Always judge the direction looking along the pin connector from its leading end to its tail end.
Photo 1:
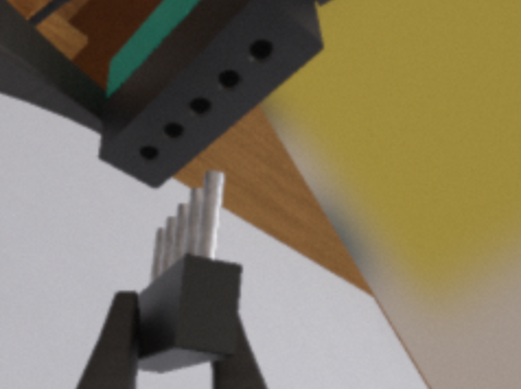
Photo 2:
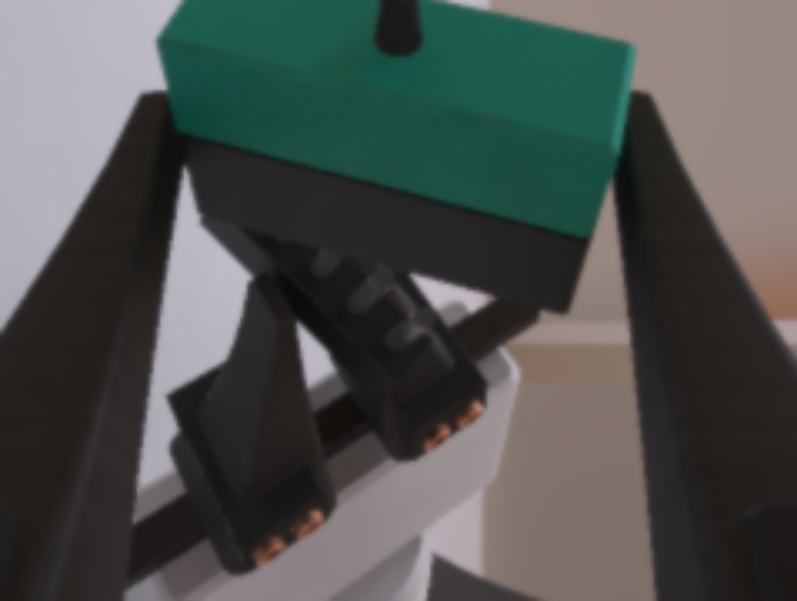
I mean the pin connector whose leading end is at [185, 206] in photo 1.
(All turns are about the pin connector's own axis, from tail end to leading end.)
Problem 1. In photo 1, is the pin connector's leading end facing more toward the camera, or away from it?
Away
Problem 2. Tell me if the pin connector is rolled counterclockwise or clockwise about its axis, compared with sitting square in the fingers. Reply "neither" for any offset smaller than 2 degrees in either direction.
Counterclockwise
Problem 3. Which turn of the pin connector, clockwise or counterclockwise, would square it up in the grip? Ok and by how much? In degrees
17 degrees clockwise
